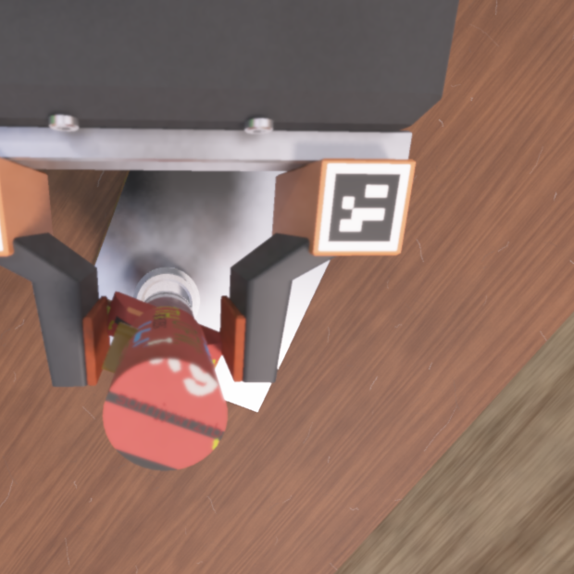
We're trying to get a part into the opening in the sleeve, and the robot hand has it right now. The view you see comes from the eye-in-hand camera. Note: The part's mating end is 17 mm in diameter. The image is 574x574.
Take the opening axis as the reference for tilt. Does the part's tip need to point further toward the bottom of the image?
Yes

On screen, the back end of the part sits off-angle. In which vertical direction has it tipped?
Down

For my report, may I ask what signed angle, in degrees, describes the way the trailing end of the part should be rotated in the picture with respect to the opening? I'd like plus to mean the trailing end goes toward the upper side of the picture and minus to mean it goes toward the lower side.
+4°
